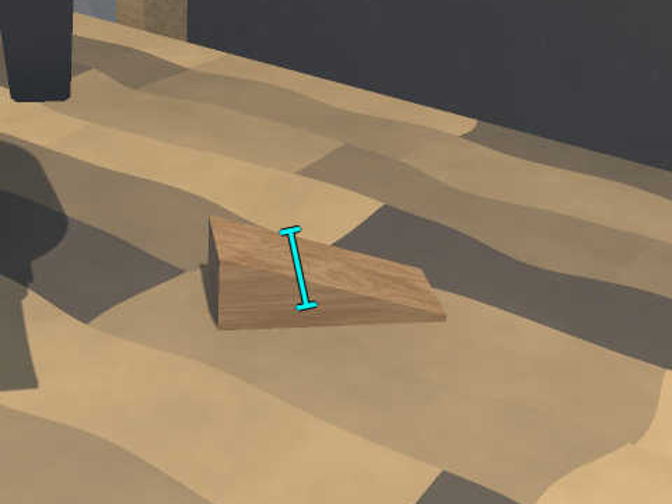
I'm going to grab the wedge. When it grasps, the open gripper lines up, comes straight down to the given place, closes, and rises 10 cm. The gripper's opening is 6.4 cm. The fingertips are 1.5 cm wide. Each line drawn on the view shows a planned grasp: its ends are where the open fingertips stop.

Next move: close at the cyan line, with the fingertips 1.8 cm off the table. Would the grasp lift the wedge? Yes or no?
Yes
